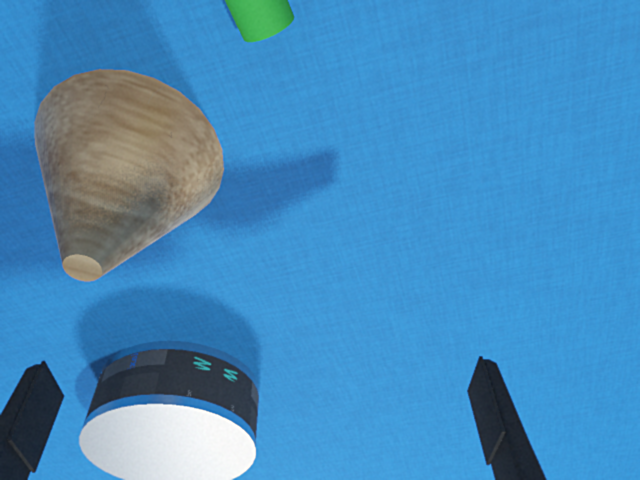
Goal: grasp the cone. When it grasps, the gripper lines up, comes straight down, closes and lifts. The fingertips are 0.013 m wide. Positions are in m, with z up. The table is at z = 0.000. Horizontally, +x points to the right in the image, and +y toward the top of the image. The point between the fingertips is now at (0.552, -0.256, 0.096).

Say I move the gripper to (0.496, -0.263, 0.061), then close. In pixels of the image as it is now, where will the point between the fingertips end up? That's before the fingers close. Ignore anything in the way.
(70, 287)

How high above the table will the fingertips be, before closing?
0.061 m

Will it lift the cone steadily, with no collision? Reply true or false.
false
